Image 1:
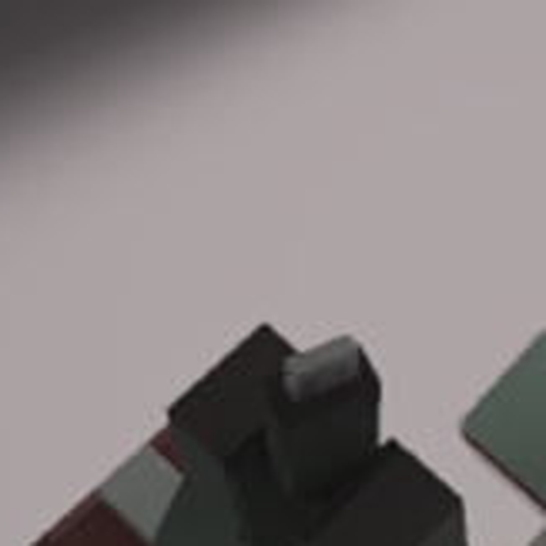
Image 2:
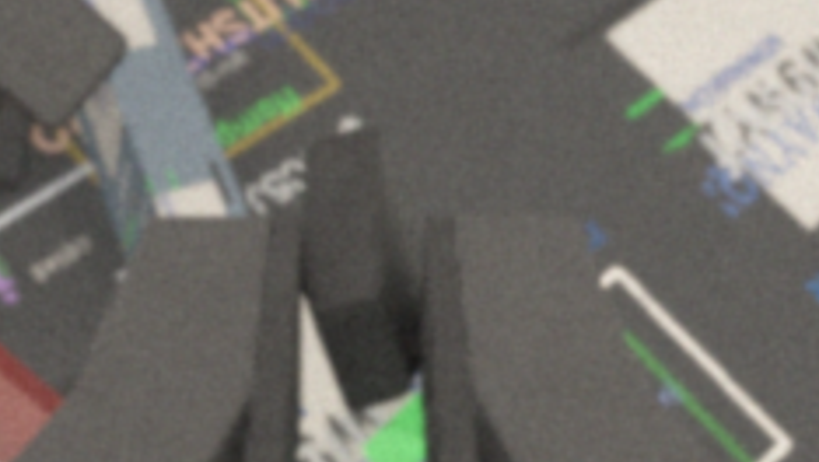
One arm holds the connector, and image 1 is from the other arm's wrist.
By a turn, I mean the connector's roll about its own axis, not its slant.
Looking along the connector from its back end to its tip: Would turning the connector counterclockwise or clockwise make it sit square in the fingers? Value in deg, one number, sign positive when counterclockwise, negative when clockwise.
-19

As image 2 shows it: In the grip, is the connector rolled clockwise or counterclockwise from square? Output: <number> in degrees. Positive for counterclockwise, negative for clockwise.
+19

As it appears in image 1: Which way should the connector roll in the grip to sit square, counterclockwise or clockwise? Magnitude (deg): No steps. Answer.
Counterclockwise, 19°
